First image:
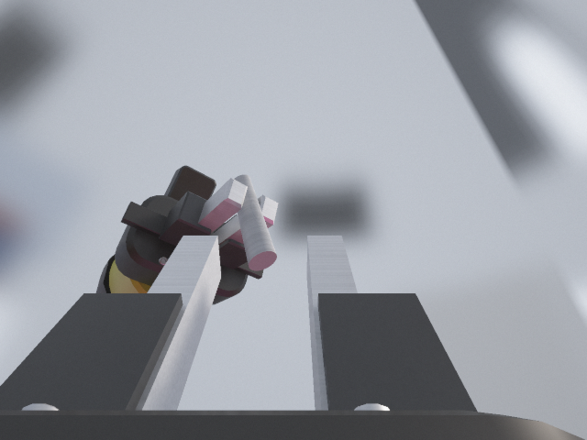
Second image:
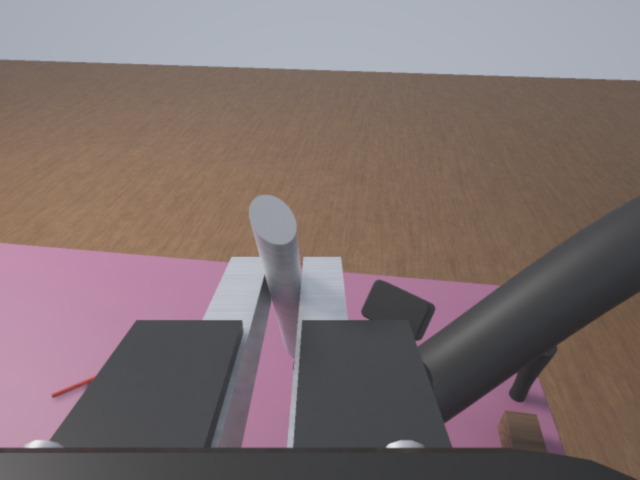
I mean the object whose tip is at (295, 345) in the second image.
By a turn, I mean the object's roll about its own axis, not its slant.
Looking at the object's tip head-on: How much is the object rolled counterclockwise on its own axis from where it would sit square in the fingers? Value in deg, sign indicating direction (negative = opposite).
-31
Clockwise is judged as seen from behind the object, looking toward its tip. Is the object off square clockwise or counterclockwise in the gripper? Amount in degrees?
counterclockwise, 31°
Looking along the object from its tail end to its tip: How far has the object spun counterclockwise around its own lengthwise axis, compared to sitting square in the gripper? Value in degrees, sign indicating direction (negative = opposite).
31
